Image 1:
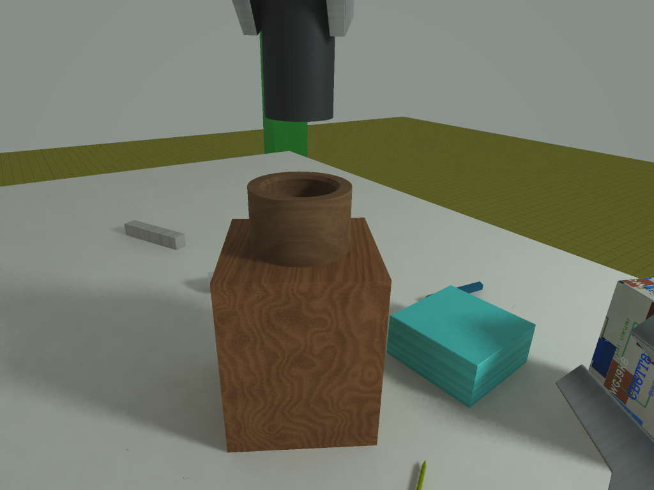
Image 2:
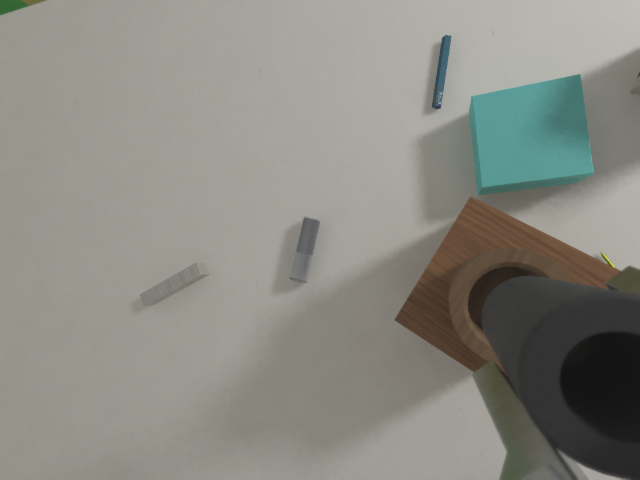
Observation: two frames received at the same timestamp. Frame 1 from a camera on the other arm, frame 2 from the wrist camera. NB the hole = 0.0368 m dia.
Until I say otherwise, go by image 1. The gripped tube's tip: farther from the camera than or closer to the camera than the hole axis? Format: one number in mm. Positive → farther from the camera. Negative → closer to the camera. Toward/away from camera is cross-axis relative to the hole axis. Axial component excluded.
-0.7
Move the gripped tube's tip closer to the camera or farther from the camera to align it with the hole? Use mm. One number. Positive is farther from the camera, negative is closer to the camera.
0.7
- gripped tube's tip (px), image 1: [299, 116]
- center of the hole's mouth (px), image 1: [300, 184]
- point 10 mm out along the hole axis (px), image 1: [299, 165]
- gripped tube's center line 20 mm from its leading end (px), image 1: [298, 71]
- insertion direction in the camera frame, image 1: [-0.02, 0.91, 0.41]
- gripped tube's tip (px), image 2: [530, 321]
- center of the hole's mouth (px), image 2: [512, 307]
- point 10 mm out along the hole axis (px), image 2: [516, 310]
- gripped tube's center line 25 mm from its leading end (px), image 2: [550, 335]
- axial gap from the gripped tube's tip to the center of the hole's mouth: 33.7 mm
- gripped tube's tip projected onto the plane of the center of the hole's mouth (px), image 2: [513, 308]
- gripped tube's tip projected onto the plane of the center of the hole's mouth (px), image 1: [299, 185]
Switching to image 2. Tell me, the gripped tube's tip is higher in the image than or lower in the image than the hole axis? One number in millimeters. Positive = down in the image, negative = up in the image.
0.6
